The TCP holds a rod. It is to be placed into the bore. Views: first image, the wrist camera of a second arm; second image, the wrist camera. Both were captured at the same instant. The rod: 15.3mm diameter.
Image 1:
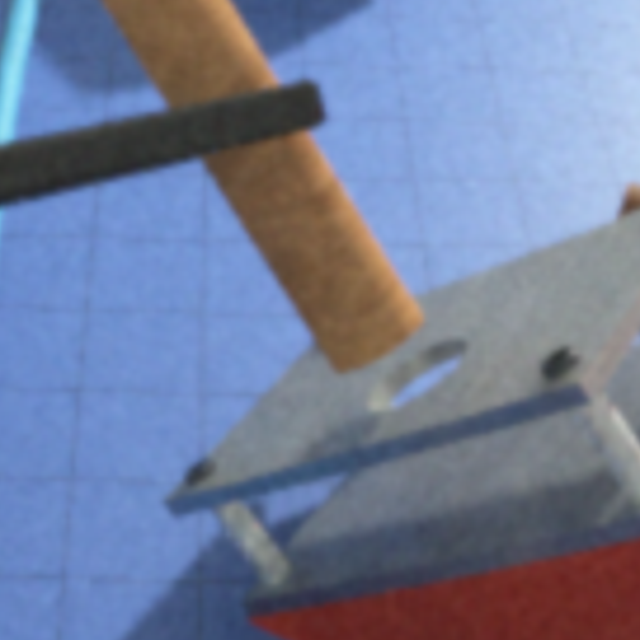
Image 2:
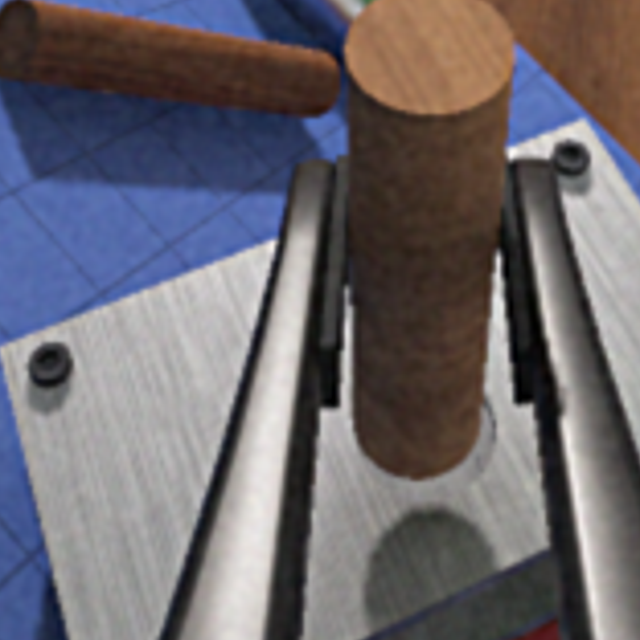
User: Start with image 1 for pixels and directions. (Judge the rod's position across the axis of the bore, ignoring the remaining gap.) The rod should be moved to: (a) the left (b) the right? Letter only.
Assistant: b
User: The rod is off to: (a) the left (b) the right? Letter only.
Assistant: a
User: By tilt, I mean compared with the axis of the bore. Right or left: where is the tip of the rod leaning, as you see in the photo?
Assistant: left
